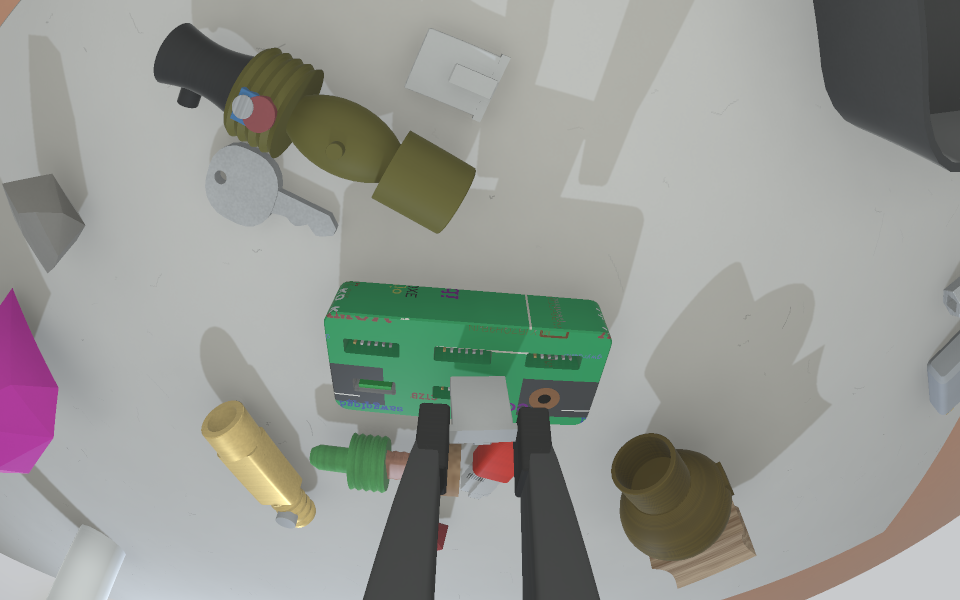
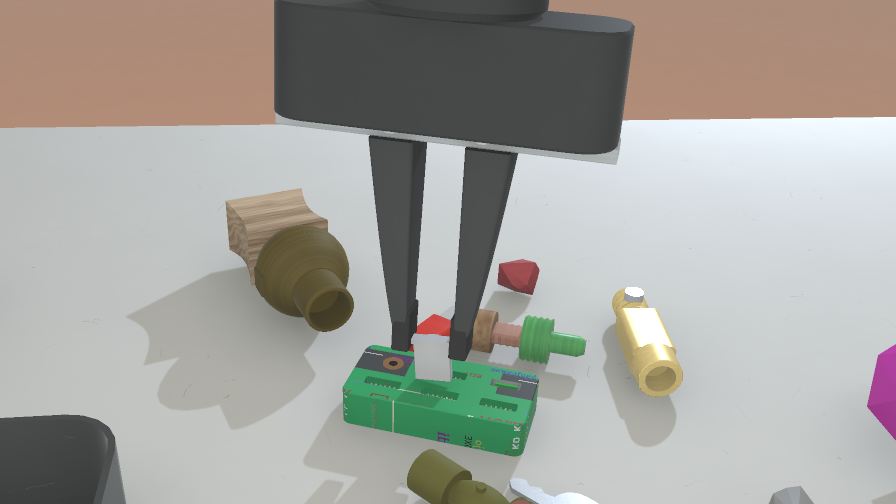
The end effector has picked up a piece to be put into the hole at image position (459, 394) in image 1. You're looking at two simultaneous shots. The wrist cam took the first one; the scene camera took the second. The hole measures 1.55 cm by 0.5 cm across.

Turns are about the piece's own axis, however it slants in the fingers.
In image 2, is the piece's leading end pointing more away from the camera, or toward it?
Away
